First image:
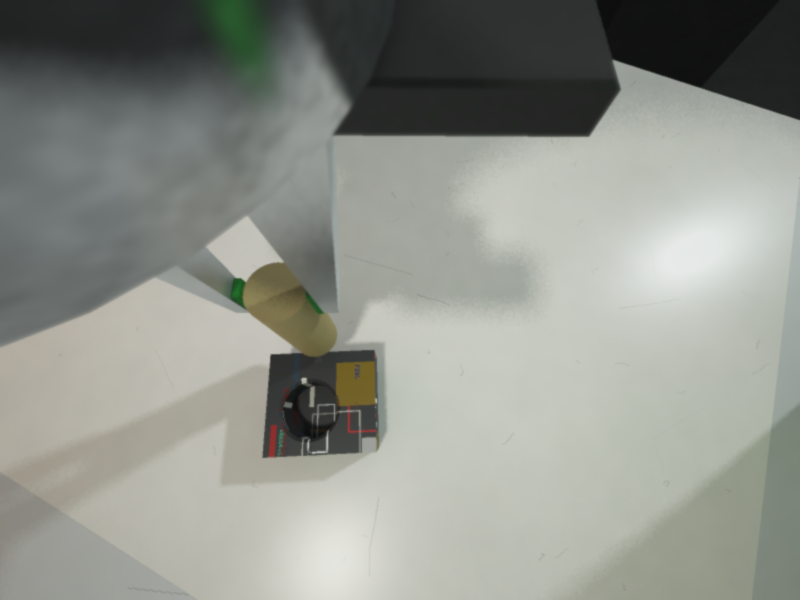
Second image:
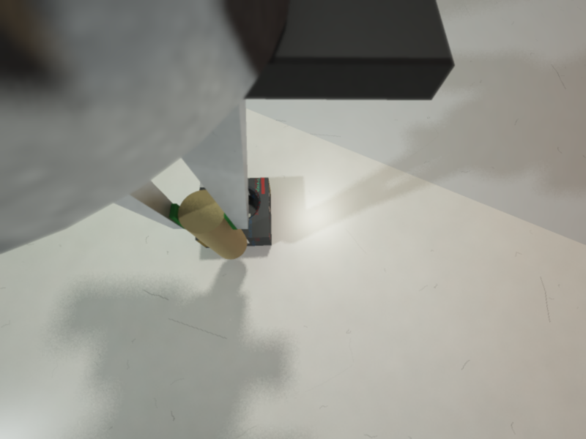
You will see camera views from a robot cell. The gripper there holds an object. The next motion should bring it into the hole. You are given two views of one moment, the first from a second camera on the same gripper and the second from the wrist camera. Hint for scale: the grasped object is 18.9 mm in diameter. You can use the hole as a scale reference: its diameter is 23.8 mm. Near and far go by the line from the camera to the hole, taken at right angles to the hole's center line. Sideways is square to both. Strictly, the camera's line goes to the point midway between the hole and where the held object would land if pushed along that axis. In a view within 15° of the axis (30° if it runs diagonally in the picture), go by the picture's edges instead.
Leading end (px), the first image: (315, 335)
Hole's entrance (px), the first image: (309, 409)
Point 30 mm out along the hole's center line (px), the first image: (289, 406)
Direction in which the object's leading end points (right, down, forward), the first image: [-0.01, 0.33, 0.94]
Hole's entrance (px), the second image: (241, 202)
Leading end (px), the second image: (231, 244)
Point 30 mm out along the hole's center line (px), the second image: (231, 181)
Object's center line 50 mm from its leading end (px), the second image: (205, 214)
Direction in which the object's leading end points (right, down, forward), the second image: [-0.01, 0.33, 0.94]
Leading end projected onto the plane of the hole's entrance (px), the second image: (234, 247)
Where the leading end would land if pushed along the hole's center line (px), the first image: (319, 339)

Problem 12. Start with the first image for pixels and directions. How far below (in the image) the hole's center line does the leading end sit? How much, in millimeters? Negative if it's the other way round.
-31.0

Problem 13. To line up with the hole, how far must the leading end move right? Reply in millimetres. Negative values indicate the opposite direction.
-2.1

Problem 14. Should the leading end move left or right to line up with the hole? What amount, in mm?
Left, 2.1 mm

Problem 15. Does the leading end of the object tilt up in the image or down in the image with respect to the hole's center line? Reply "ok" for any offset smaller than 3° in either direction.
ok
